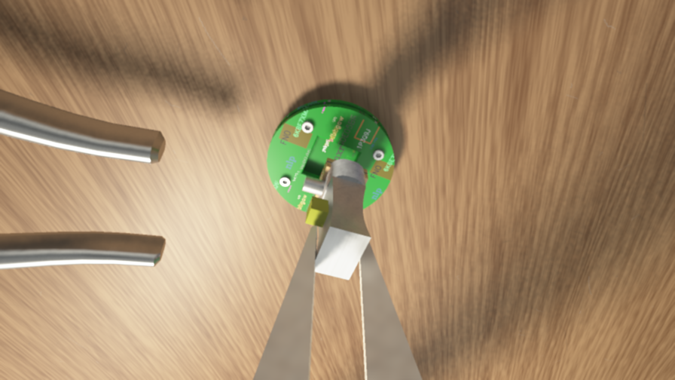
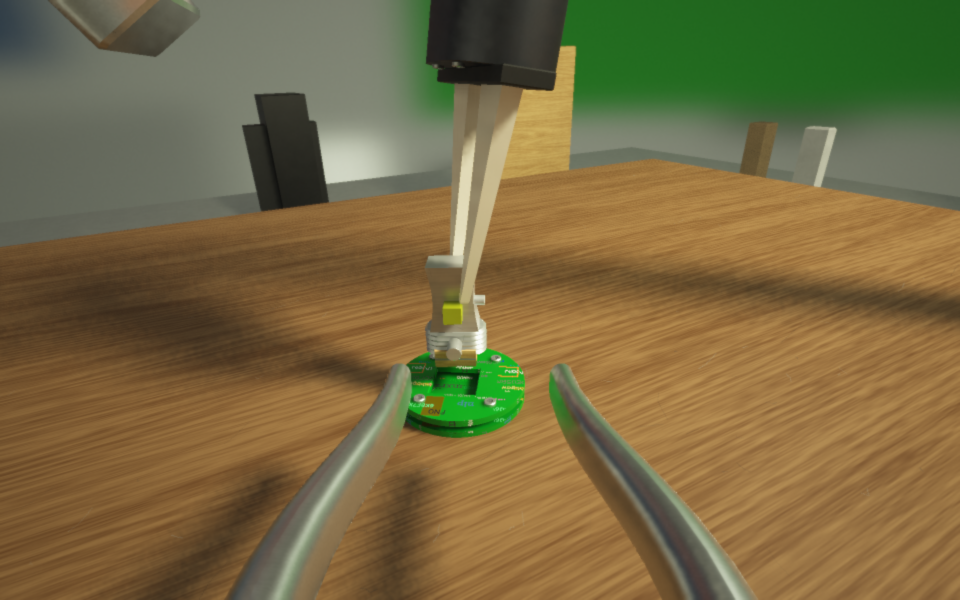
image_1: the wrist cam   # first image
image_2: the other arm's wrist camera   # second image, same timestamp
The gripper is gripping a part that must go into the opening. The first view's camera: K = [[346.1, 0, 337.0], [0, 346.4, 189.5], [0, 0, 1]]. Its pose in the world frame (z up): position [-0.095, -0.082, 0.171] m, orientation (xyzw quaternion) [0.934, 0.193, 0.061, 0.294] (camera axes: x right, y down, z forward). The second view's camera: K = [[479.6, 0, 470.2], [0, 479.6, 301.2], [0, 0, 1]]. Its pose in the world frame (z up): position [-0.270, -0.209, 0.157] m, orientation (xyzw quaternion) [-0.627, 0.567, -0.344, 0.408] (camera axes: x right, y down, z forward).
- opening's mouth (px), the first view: (330, 163)
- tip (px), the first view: (340, 179)
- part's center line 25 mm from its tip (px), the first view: (340, 209)
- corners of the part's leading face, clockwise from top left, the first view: (328, 157), (365, 169), (352, 199), (316, 189)
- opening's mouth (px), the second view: (455, 379)
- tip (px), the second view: (457, 356)
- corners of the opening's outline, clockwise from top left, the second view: (437, 366), (479, 368), (475, 394), (428, 392)
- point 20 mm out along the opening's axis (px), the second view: (453, 347)
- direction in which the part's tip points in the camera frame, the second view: [0.04, 0.90, 0.44]
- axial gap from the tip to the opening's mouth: 11 mm
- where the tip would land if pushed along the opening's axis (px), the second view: (458, 373)
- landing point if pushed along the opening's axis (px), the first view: (340, 168)
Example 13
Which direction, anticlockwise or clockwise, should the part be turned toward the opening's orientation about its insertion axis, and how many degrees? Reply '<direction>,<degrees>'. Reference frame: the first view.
clockwise,5
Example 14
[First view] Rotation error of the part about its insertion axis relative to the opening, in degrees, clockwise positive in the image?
-5
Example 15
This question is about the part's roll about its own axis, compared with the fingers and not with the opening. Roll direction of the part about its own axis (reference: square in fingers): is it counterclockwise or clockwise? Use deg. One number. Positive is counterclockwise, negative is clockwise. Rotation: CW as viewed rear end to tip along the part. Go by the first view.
-19
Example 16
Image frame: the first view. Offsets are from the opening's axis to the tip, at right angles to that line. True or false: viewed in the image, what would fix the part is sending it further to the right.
False
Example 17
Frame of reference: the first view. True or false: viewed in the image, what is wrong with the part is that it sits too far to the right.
True
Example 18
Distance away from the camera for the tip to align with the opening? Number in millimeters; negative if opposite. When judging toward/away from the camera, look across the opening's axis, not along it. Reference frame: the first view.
-3
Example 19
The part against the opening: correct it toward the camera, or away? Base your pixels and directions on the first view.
toward the camera
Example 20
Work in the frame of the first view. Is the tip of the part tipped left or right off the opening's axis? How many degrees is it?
1 deg right
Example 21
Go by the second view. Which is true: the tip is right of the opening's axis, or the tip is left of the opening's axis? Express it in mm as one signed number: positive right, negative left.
+2
